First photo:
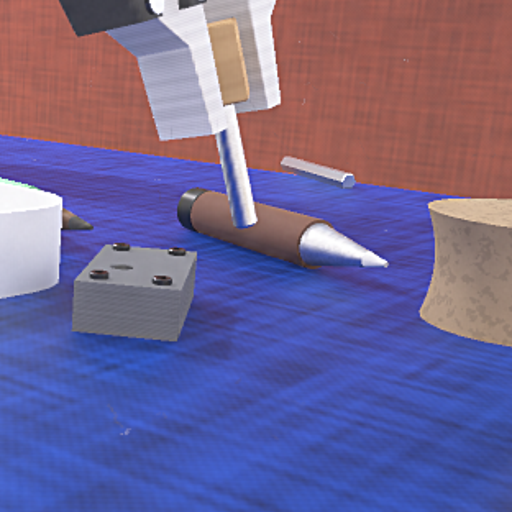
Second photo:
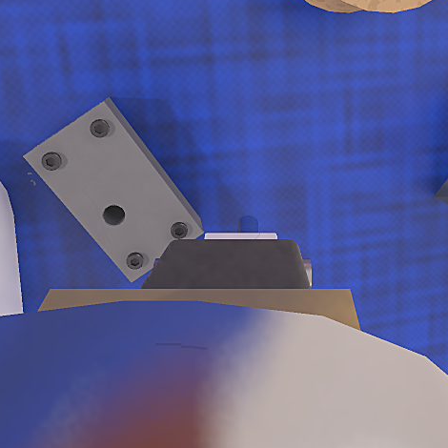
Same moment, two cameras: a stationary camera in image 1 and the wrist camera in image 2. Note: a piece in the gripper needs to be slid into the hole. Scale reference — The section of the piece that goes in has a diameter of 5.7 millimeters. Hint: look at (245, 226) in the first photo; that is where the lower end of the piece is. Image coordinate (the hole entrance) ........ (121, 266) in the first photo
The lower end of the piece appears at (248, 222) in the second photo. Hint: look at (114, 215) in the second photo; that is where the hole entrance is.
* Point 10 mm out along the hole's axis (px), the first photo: (124, 230)
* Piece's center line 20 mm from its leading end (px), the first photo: (229, 146)
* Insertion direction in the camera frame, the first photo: [-0.04, 0.95, 0.30]
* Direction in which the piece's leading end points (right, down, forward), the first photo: [0.25, 0.92, 0.32]
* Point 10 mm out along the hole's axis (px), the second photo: (110, 227)
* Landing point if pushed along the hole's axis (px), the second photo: (238, 203)
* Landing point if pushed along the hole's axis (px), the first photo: (239, 294)

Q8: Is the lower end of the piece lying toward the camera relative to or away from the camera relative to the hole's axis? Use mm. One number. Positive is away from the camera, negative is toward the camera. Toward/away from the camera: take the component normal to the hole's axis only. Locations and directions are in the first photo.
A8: -22.0

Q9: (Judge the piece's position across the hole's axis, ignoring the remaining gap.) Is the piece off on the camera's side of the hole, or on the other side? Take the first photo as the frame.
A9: the camera's side

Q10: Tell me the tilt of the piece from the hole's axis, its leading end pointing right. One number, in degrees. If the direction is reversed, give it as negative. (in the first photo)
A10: +16

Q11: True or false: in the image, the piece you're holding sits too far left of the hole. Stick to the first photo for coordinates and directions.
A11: False

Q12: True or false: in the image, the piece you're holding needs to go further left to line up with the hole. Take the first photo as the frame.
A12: True

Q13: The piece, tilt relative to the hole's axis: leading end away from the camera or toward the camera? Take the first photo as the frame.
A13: Away

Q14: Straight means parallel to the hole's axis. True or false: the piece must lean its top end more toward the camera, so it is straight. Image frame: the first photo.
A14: False

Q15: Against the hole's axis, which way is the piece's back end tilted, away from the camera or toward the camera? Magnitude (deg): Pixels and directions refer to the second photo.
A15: Away, 13°

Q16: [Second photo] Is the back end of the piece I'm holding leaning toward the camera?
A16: No.
